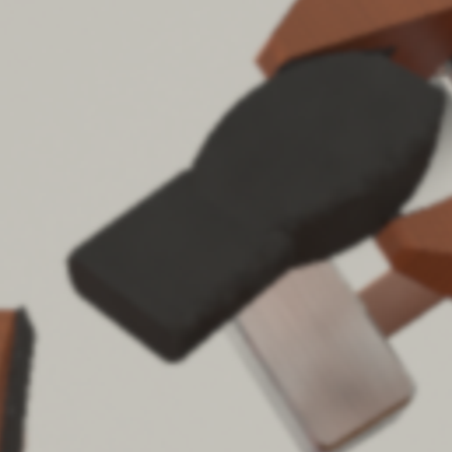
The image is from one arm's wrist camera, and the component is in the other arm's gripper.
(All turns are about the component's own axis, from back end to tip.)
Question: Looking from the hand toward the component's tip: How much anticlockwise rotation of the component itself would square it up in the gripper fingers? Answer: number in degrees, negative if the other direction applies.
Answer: +19.5
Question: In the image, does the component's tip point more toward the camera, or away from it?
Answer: Toward
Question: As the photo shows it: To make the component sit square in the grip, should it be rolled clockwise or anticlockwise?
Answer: Clockwise
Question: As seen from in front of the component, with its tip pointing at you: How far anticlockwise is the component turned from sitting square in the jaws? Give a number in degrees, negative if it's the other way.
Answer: +19.5
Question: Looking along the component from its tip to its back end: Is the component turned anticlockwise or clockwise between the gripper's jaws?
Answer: Anticlockwise
